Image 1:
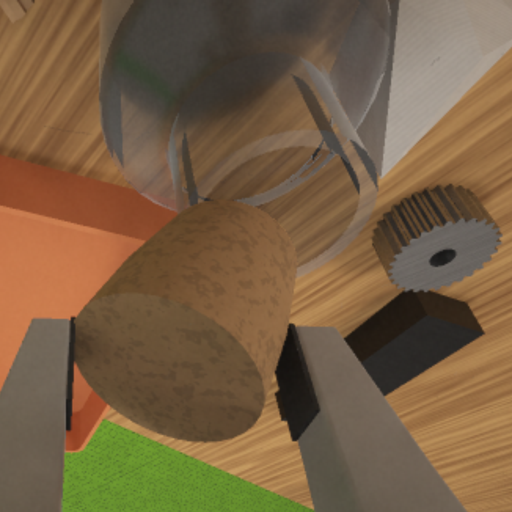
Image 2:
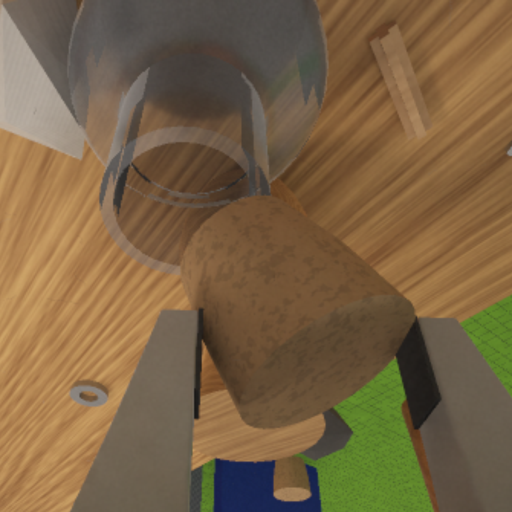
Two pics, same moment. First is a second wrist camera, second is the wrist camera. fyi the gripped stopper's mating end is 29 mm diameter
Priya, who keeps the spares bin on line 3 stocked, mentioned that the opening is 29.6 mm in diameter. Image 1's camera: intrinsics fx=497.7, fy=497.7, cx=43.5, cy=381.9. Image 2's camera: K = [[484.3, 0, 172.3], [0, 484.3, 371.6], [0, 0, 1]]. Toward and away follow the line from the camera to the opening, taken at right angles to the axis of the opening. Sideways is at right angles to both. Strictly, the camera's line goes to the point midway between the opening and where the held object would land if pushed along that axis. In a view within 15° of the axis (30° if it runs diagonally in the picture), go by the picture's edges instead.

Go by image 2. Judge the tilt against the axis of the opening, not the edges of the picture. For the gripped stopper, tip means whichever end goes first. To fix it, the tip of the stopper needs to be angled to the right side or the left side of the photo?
It needs to be angled to the right side.

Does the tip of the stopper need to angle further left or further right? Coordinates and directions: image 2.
Further right

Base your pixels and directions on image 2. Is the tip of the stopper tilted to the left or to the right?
The tip is tilted to the left.

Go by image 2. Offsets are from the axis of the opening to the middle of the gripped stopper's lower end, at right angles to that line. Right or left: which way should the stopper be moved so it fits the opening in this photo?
left

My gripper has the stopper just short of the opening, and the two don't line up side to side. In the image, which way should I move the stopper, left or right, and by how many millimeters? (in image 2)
Left, 11.2 mm

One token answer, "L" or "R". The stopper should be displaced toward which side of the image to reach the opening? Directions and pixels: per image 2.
L
